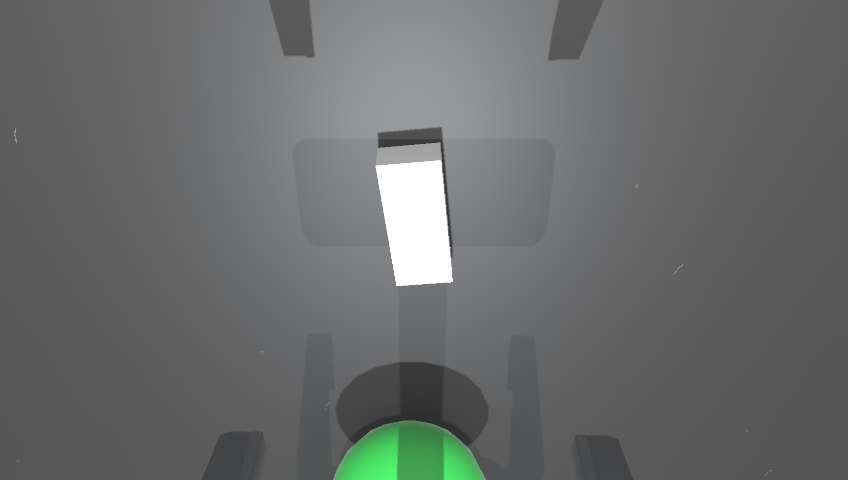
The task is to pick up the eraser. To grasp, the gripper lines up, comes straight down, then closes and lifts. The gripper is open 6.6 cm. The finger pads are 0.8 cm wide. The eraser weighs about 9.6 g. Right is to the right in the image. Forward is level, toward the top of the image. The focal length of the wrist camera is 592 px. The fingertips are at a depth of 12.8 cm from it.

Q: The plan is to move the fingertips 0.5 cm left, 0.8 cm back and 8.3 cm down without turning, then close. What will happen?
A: The fingers miss it, and close on air.
